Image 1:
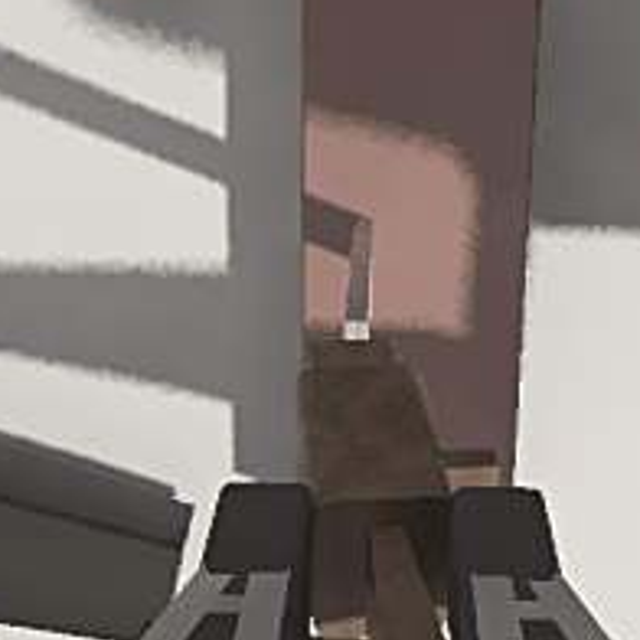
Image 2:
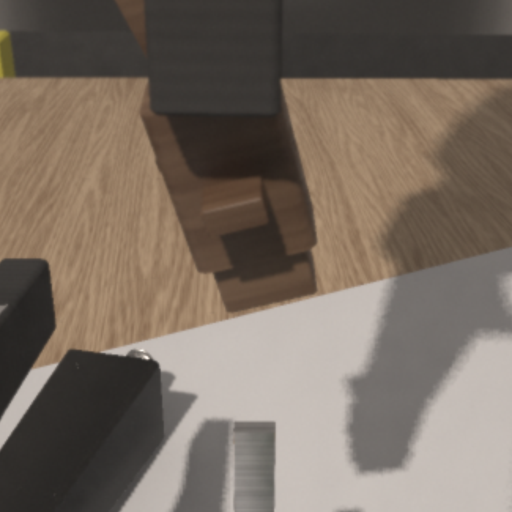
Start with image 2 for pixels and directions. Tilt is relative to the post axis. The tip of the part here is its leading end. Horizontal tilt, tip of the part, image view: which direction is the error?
Right

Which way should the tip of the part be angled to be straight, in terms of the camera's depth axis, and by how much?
Toward the camera, 8°

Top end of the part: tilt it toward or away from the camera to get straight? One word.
away

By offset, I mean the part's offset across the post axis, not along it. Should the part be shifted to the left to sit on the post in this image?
Yes

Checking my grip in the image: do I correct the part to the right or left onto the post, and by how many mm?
Left, 2 mm
